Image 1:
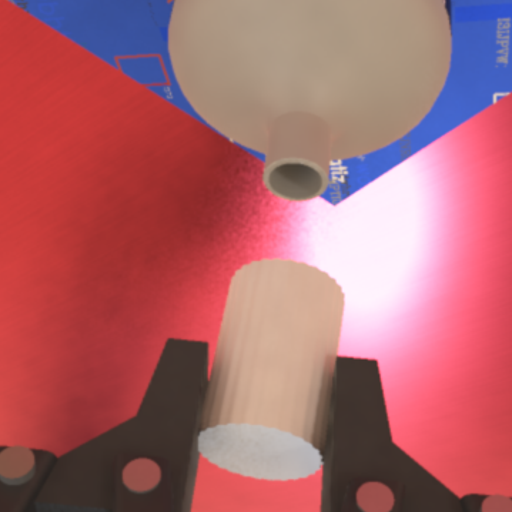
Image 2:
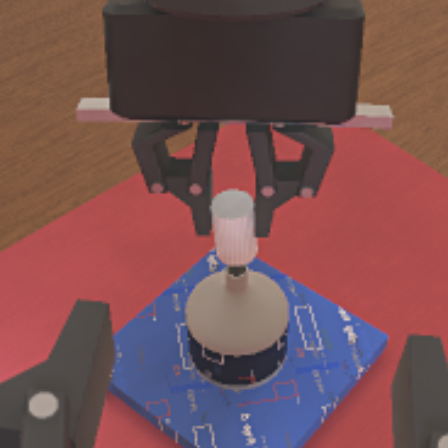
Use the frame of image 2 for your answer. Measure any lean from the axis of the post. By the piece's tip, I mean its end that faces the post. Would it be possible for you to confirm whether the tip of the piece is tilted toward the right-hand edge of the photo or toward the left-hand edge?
It is tilted toward the right-hand edge.

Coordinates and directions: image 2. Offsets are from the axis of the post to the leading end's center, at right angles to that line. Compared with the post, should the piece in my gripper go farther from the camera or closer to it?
It should go farther from the camera.
